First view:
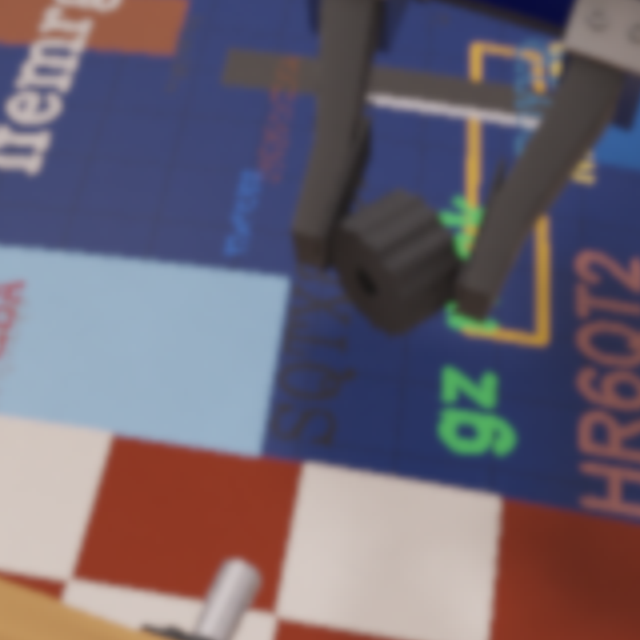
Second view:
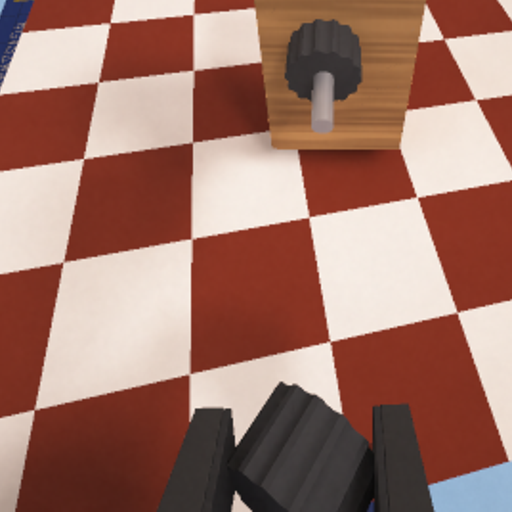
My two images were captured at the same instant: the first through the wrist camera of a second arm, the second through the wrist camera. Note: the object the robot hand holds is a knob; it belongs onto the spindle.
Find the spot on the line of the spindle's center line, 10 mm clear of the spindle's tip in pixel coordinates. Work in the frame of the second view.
[321, 156]
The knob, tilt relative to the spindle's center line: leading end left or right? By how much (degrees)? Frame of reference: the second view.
33 degrees right
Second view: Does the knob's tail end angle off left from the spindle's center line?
yes
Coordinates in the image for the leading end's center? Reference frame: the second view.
[326, 430]
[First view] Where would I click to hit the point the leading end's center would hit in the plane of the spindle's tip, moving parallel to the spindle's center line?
[227, 574]
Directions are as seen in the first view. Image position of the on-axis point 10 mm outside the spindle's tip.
[264, 524]
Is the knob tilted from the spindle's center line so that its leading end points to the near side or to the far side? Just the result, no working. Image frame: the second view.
far side
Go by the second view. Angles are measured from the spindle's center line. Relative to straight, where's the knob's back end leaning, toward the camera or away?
It's leaning toward the camera.
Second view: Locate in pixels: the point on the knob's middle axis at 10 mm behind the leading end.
[293, 489]
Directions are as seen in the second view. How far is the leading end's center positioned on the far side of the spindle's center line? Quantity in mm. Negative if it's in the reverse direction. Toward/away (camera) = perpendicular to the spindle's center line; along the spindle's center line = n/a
1.4
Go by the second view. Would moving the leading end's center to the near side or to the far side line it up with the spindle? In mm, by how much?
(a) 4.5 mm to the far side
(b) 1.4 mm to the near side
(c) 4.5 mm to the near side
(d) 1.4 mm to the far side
b
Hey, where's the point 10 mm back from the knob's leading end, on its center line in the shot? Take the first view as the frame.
[407, 256]
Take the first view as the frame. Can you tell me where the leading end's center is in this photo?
[365, 281]
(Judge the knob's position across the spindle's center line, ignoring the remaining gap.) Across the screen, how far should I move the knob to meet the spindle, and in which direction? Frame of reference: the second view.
2.3 mm to the left
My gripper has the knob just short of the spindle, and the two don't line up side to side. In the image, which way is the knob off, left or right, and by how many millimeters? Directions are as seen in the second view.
Right, 2.3 mm
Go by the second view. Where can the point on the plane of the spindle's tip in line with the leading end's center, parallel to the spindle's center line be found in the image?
[330, 129]
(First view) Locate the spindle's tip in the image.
[241, 574]
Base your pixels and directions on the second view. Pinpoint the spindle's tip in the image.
[322, 126]
